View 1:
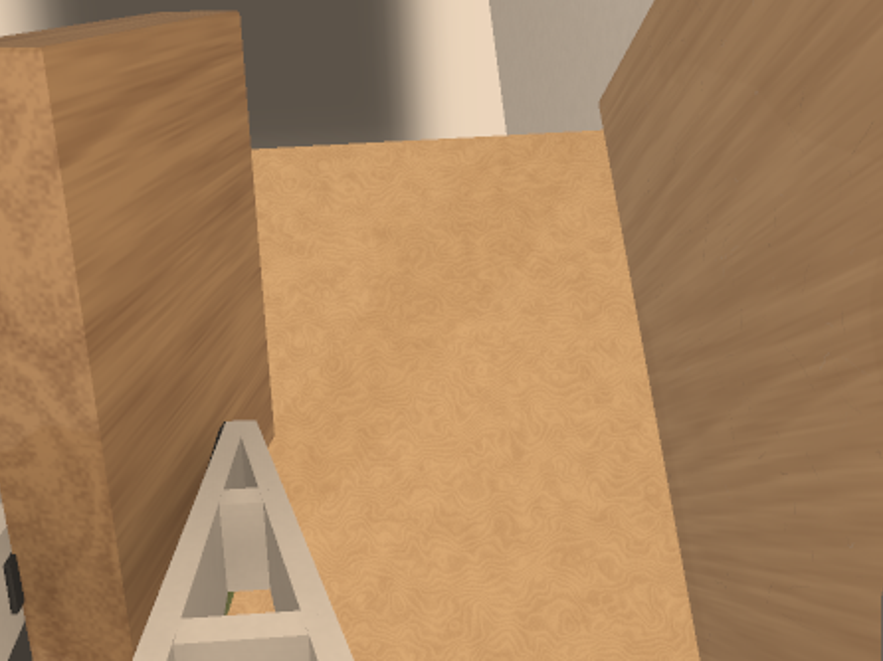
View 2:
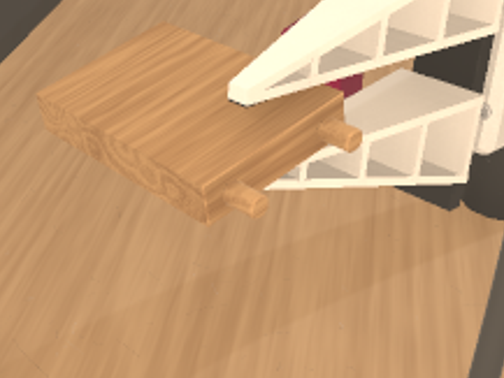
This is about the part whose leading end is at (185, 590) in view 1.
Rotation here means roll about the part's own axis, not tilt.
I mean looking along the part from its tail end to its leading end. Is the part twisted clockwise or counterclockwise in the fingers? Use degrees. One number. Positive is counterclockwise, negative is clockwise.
-13

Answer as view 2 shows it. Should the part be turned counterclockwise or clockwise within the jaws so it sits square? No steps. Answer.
clockwise

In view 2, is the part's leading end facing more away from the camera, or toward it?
toward

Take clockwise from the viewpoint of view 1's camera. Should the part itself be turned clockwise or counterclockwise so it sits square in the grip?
counterclockwise
